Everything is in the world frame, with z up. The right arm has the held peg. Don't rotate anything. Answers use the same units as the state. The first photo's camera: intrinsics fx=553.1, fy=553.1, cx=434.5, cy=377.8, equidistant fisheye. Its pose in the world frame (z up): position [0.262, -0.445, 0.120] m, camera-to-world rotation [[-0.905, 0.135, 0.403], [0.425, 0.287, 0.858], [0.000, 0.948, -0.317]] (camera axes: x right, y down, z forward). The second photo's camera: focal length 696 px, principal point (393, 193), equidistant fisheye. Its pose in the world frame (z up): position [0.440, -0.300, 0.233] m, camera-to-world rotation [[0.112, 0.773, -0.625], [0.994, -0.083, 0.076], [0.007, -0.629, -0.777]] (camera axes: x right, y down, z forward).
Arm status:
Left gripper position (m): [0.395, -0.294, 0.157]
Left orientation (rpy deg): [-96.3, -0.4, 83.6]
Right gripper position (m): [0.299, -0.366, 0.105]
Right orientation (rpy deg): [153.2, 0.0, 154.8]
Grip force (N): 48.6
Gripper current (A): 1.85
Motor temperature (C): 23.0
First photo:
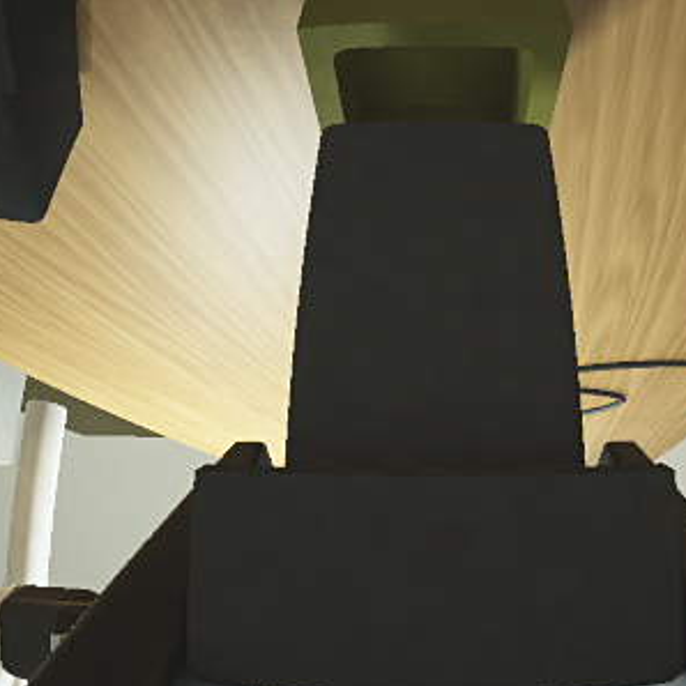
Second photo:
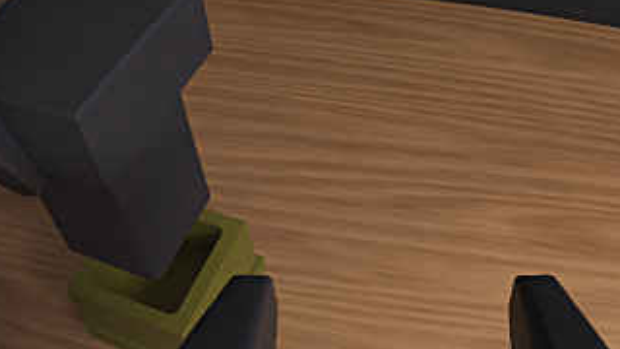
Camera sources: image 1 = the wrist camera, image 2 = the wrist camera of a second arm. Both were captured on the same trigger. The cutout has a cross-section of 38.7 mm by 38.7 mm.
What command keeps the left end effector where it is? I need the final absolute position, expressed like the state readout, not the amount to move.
[0.395, -0.294, 0.157]
